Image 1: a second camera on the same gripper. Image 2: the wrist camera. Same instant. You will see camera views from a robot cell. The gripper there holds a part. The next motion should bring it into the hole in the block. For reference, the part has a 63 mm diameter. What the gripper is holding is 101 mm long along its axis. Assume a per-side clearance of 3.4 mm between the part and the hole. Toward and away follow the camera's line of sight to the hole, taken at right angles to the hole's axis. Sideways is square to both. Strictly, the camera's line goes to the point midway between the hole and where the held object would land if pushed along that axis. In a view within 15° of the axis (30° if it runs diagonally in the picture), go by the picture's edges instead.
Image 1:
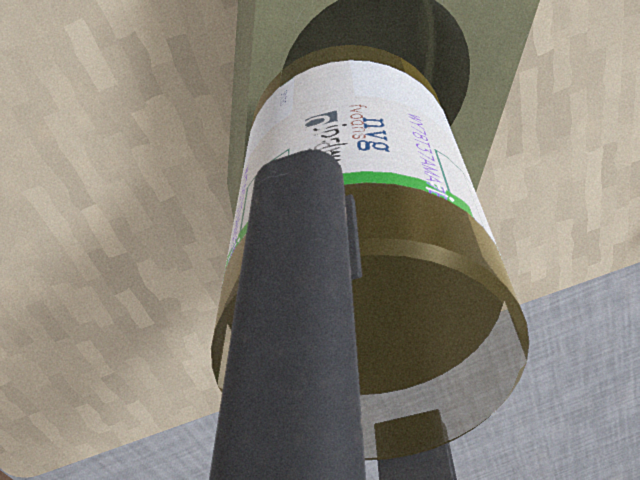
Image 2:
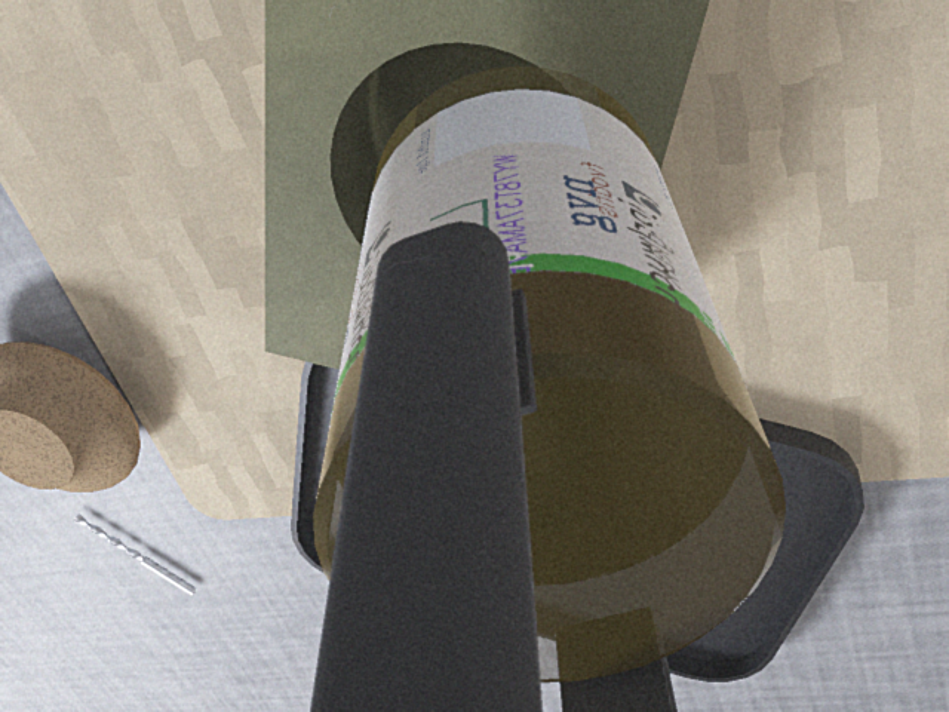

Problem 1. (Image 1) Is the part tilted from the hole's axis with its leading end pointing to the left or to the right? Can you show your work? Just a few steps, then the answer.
Leading end at x=347, y=137
50 mm back along its center line: x=355, y=224
If it were straight, that would be at x=393, y=223
The difference has a component of 31.8 px to the left
At about 3.78 px/mm, that's 31.8 / 3.78 = 8.4 mm
Its back end leans asin(8.4 / 50) = 10° that way, so its leading end points to the right
Final answer: right
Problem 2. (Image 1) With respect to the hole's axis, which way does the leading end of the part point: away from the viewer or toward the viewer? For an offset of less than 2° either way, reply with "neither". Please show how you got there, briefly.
Leading end at x=347, y=137
50 mm back along its center line: x=355, y=224
If it were straight, that would be at x=393, y=223
The difference has a component of 16.2 px toward the viewer
At about 2.94 px/mm, that's 16.2 / 2.94 = 5.5 mm
Its back end leans asin(5.5 / 50) = 6° that way, so its leading end points away from the viewer
Final answer: away
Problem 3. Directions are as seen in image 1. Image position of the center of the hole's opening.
x=376, y=89
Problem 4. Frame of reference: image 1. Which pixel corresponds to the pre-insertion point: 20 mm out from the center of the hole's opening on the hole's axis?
x=393, y=113
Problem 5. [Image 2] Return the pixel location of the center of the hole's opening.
x=465, y=184
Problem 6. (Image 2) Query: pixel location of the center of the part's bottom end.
x=515, y=203
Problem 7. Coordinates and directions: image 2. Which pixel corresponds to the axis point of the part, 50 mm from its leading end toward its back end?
x=527, y=333
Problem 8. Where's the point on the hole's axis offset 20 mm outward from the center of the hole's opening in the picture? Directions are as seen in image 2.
x=447, y=222
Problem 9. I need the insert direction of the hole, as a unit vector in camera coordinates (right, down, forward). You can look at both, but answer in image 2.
[0.20, -0.57, 0.80]
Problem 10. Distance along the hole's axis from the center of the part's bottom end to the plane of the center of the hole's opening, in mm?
20.7 mm
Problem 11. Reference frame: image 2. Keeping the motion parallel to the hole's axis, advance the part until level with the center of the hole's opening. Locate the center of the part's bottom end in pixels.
x=529, y=165
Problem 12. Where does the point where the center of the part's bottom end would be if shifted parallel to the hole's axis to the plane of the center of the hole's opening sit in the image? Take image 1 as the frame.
x=333, y=110
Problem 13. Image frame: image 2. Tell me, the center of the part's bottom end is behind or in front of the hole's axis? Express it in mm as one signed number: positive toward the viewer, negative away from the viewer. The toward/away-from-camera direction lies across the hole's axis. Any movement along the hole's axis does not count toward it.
11.5
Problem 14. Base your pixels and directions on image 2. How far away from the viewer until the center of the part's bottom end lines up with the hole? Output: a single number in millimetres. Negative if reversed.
11.5
